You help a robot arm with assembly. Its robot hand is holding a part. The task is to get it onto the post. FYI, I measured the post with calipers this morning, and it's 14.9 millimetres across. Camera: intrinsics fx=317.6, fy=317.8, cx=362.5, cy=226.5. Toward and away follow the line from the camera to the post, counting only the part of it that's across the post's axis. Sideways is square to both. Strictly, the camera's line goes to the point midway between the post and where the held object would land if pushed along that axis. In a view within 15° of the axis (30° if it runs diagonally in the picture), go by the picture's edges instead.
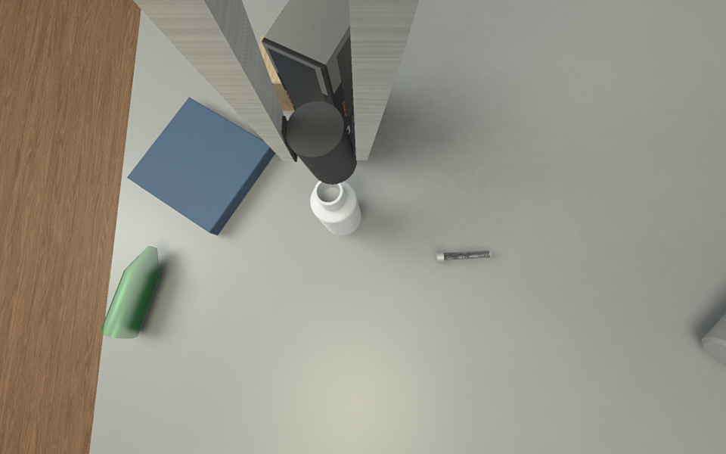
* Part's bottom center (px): (333, 161)

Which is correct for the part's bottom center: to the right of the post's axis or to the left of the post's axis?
Right

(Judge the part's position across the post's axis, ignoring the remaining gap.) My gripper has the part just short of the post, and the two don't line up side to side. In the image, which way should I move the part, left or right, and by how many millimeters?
Left, 8 mm
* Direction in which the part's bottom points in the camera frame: [0.13, 0.18, 0.97]
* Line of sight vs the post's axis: 20°

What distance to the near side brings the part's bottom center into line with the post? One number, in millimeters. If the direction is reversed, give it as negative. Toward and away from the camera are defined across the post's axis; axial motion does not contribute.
+3

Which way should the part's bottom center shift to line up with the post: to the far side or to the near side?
Near side
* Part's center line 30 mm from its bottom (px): (314, 129)
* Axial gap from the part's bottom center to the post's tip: 23 mm
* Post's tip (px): (328, 191)
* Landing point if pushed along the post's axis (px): (340, 179)
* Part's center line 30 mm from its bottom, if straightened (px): (321, 128)
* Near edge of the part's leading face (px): (343, 182)
